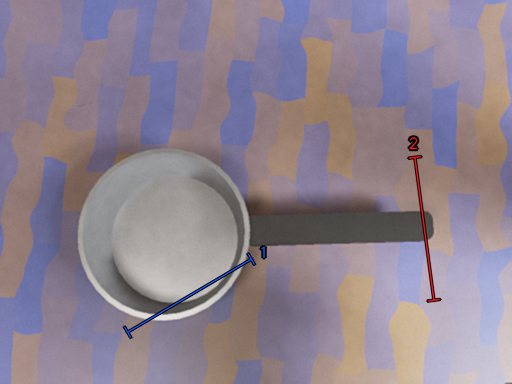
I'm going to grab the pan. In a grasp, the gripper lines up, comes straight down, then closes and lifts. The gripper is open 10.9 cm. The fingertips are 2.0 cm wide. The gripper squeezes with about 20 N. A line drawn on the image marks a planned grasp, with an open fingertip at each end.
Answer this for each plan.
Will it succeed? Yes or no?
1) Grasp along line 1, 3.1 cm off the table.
No
